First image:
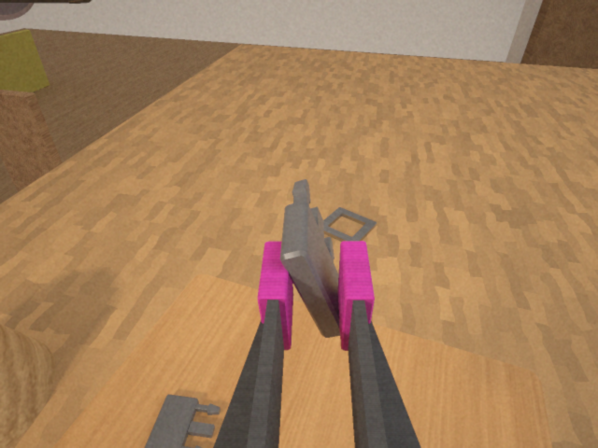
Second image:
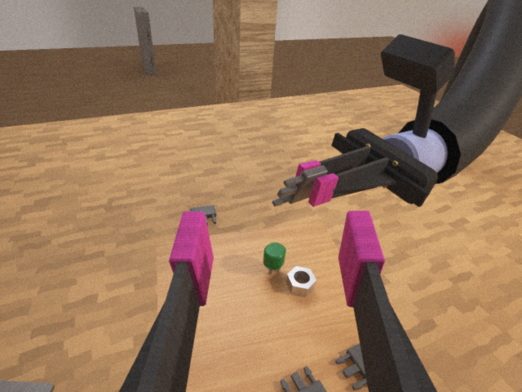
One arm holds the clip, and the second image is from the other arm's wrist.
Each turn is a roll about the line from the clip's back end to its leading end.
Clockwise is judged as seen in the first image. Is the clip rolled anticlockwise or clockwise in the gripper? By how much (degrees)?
18° anticlockwise
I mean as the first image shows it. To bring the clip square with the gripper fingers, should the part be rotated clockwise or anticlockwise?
Clockwise
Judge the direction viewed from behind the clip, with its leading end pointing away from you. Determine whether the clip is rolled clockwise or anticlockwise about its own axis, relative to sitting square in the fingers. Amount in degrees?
18° anticlockwise
